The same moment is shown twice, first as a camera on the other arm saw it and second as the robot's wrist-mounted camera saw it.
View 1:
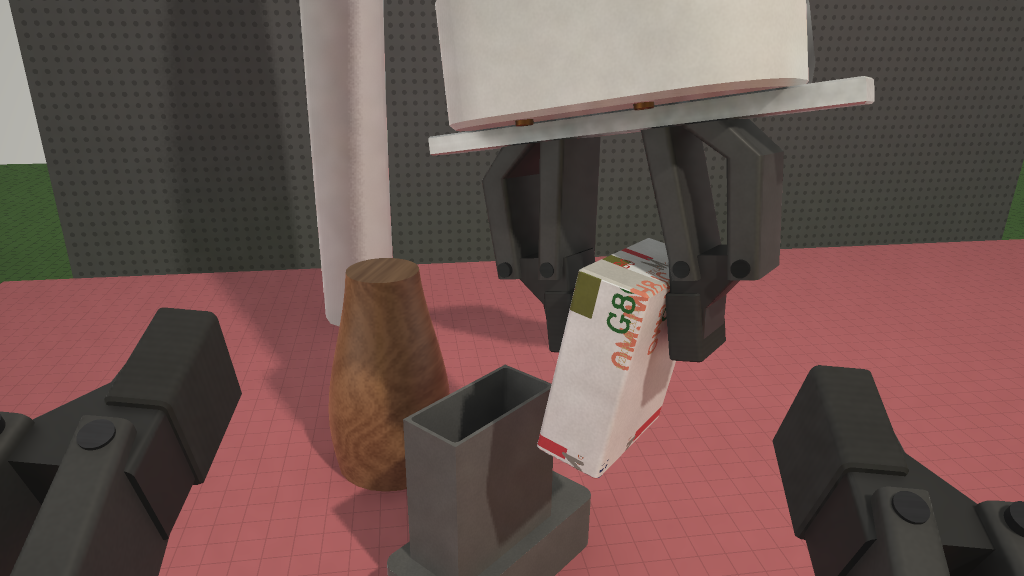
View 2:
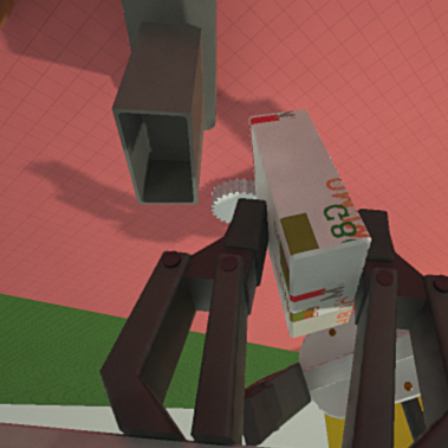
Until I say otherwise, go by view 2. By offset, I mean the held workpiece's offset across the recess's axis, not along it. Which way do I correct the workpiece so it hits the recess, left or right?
left

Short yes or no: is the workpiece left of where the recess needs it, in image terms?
No

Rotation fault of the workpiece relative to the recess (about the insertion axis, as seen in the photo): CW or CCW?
CCW

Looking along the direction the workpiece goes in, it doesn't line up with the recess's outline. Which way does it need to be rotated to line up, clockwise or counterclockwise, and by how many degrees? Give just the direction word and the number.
clockwise 8

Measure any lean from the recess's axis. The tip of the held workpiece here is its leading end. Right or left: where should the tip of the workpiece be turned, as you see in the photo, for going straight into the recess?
right

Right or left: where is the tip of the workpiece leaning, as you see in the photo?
left

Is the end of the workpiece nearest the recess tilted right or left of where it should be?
left

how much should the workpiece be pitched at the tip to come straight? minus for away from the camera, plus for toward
+6°

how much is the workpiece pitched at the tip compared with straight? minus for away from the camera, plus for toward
-6°

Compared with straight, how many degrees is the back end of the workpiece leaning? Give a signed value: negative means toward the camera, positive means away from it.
-6°
